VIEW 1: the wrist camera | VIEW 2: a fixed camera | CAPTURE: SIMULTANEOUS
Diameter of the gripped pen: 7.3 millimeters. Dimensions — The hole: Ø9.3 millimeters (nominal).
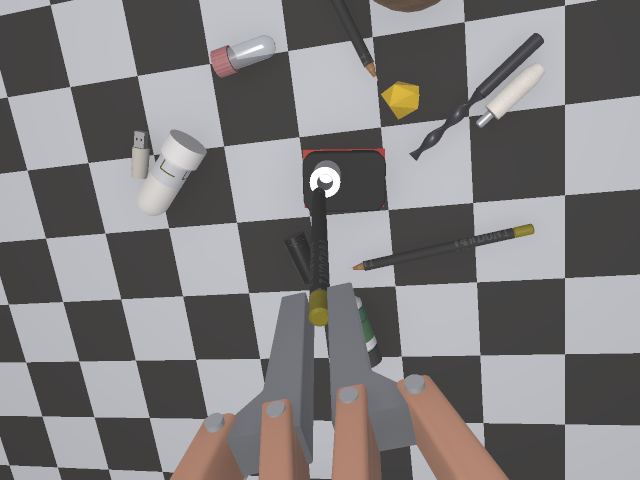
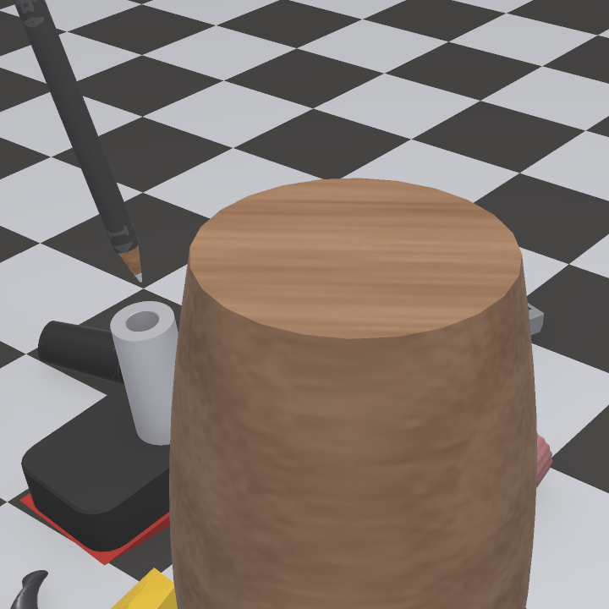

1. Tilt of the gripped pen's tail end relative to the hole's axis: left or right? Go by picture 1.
Right
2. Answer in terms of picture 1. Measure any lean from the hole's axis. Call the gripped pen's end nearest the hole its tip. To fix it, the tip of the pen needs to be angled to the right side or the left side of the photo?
It needs to be angled to the right side.
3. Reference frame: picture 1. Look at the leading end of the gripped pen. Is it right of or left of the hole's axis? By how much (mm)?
Left, 3.1 mm
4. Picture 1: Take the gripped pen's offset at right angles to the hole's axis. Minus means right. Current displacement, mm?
3.1 mm
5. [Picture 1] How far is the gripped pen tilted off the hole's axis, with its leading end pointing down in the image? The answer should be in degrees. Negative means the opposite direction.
-10
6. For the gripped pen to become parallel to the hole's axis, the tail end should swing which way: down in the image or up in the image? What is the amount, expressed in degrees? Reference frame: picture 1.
Up, 10 degrees
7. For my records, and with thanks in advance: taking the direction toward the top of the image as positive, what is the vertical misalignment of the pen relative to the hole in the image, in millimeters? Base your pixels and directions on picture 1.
-1.0 mm
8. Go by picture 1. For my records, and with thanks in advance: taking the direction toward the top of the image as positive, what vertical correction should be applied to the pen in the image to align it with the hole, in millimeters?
+1.0 mm
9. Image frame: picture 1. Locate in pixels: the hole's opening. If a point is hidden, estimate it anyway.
(324, 182)
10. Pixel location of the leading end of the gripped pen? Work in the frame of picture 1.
(318, 187)
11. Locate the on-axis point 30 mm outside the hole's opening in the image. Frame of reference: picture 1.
(322, 190)
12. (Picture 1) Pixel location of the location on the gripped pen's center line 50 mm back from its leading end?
(319, 221)
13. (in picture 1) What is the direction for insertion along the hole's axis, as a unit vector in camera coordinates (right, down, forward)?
[0.05, -0.26, 0.96]
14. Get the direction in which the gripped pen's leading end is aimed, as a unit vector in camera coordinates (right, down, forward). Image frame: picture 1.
[0.00, -0.43, 0.90]
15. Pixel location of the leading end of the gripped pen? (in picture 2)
(140, 281)
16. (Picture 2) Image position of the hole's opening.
(142, 320)
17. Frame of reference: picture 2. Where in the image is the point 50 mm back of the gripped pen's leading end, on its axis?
(76, 120)
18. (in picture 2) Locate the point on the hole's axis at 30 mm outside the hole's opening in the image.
(121, 232)
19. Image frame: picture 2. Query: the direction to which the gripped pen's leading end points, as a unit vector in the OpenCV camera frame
[0.27, 0.82, 0.51]
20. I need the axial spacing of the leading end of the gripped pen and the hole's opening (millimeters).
11.4 mm
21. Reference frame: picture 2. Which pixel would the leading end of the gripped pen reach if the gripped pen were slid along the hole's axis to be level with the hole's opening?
(148, 314)
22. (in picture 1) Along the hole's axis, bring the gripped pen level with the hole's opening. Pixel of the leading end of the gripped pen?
(319, 184)
